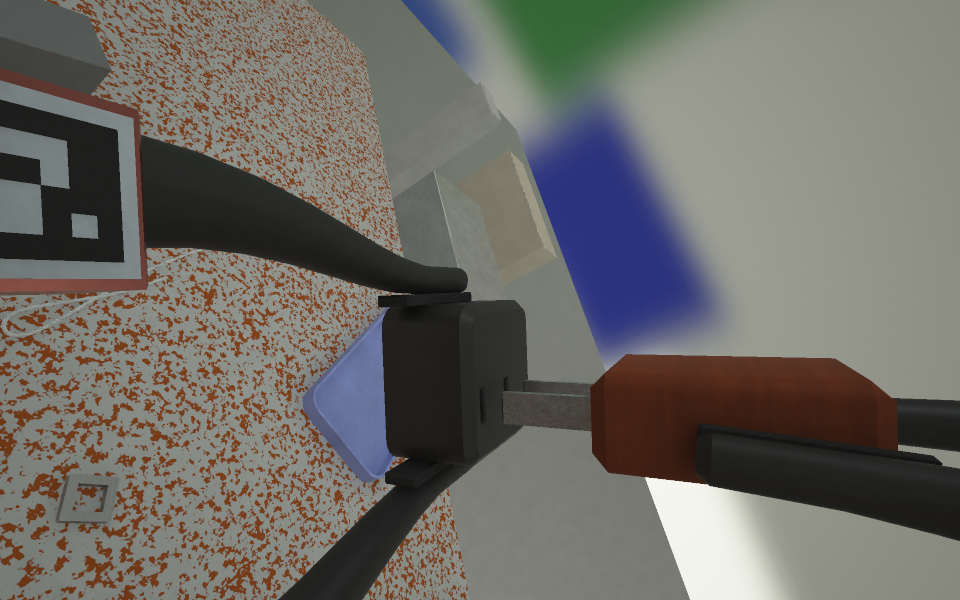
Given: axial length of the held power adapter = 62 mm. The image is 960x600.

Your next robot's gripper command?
It's lined up and straight, so guide it straight in.
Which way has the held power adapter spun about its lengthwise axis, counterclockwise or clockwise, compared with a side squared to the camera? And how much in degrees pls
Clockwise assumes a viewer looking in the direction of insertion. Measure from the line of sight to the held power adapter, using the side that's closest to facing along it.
Counterclockwise, 13°
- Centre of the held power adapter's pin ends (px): (514, 400)
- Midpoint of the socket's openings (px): (495, 399)
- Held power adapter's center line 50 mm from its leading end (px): (789, 417)
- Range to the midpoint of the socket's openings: 11.0 cm
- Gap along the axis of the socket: 4.3 mm
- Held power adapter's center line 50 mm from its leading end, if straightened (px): (789, 418)
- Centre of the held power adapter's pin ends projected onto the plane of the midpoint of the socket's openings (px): (495, 399)
